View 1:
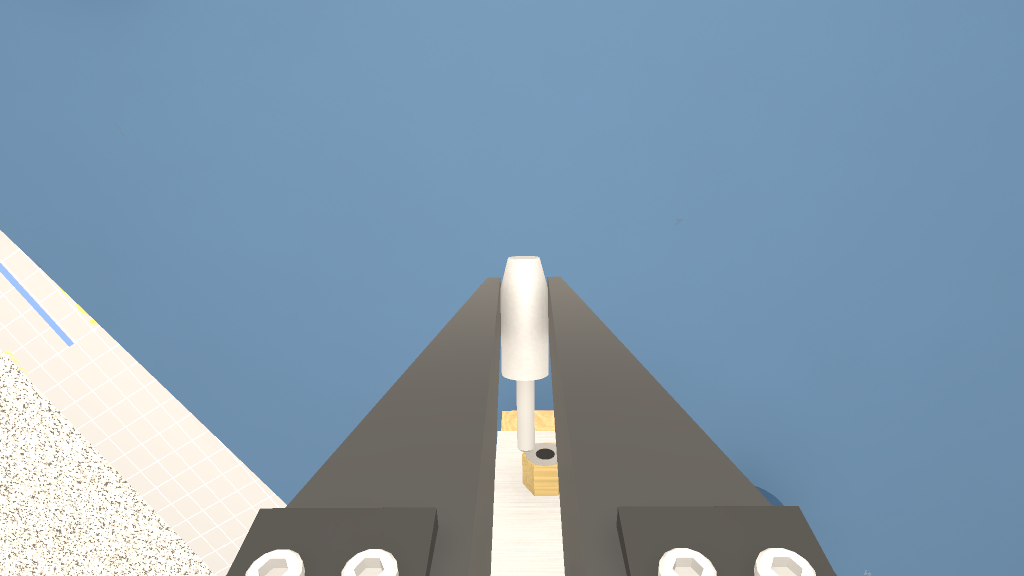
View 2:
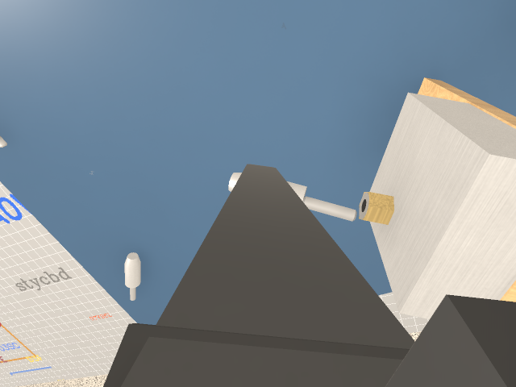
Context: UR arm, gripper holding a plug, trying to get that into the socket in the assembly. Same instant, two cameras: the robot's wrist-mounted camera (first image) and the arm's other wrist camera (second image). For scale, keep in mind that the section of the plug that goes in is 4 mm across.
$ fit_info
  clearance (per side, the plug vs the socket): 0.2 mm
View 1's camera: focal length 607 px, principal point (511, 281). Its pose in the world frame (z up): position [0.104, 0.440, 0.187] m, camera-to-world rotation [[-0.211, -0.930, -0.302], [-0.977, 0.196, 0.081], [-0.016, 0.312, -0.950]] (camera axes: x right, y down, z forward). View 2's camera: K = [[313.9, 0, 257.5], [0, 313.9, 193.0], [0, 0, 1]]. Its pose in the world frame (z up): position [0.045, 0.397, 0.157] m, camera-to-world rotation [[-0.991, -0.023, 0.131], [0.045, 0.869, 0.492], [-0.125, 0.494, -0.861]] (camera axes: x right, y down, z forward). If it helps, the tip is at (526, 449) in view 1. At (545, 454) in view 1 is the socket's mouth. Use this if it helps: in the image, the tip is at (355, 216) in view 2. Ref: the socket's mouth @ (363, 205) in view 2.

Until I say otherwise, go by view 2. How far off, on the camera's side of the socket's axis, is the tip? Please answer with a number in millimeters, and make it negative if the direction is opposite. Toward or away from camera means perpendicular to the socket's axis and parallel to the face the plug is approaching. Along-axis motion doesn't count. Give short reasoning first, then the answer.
View 2: tip at (355, 216), socket at (363, 205)
View 1: tip at (526, 449), socket at (545, 454)
Let g be the gap along the axis, d the offset away from view 2's camera, and s the offset downward in view 2
s ≈ 3.9 mm
In view 2 it looks 1.9 mm out along the axis: 0.96 g + 0.29 d - 0.01 s = 1.9
In view 1 it looks -4.3 mm across the axis (right is positive): -0.53 d - 0.85 s = -4.3
Solving: g = 1.5 mm, d = 1.9 mm
=> -1.9

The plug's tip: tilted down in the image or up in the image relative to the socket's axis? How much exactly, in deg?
down, 5°

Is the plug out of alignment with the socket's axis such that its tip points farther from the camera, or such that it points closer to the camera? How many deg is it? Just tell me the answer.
closer, 8°

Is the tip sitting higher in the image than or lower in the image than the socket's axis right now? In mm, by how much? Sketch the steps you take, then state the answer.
Tip at (355, 216), socket at (363, 205)
Gap along the axis ≈ 1.4 mm
Pushed straight in, it lands at (359, 216)
Its miss has a component of 11.9 px down in the image
Scale that way ≈ 3.04 px/mm
Offset = 11.9 / 3.04 = 3.9 mm
=> lower, 3.9 mm
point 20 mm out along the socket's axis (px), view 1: (545, 375)
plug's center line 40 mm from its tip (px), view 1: (523, 275)
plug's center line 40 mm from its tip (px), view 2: (242, 184)
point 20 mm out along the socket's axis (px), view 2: (303, 193)
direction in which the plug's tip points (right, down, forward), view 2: [0.95, 0.27, -0.17]
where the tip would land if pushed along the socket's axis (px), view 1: (526, 454)
